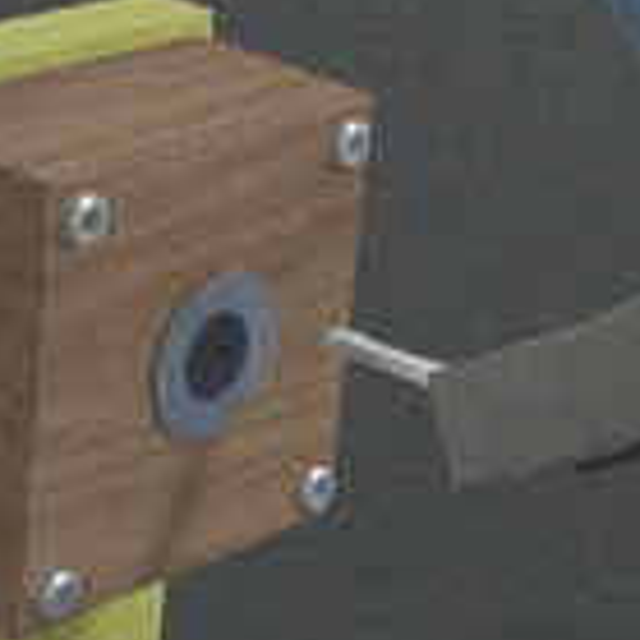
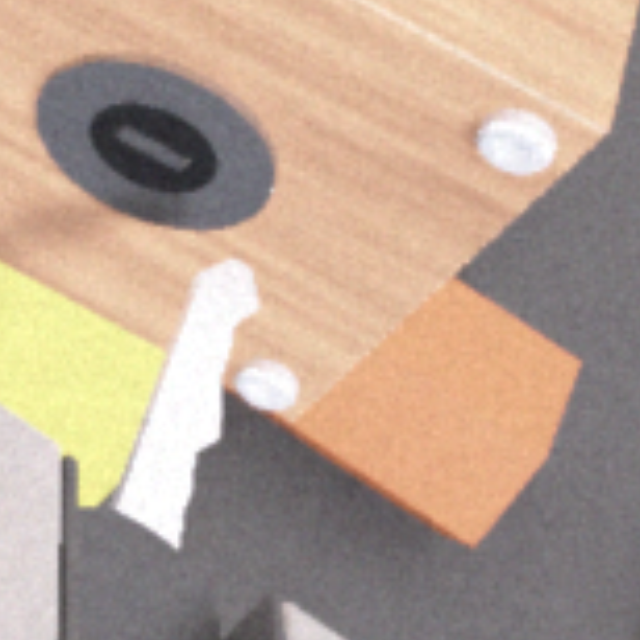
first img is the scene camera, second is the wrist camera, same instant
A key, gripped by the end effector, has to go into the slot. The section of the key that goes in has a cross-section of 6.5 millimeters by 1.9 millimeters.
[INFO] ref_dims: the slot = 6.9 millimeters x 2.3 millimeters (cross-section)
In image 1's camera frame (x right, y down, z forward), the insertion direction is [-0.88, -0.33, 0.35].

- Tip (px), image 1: (329, 335)
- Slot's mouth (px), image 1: (217, 355)
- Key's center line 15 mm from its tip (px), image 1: (420, 369)
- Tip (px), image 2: (237, 267)
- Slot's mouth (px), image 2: (152, 148)
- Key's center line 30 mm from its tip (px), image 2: (134, 562)
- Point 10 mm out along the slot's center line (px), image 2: (119, 232)
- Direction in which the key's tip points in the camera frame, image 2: [0.36, -0.66, 0.66]
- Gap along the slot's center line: 9.9 mm
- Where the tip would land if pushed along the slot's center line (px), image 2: (267, 182)
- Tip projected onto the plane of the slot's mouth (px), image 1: (270, 312)
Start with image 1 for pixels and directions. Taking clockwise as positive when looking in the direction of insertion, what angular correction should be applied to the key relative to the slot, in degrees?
-11.5°
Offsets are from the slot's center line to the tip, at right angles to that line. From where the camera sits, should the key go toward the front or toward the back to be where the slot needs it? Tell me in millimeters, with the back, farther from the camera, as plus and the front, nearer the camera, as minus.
-7.5 mm
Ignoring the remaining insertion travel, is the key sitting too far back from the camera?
Yes.
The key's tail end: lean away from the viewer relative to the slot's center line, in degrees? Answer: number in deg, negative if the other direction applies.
-0.1
